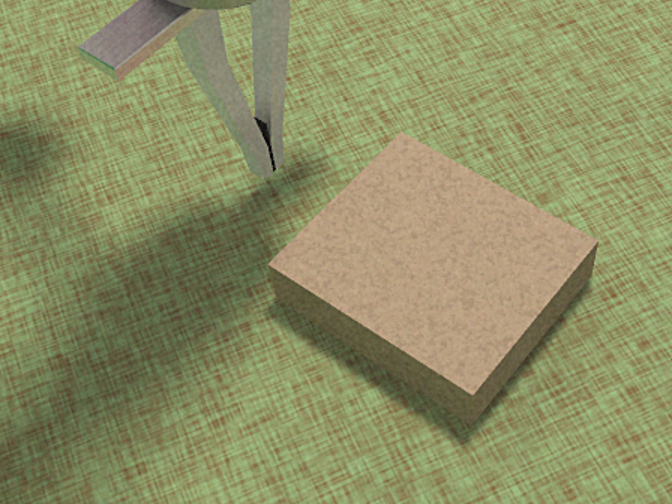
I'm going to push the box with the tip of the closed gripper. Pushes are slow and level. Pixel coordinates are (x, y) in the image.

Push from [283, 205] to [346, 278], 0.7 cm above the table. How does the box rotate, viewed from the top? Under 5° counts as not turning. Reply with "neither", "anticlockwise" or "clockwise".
anticlockwise
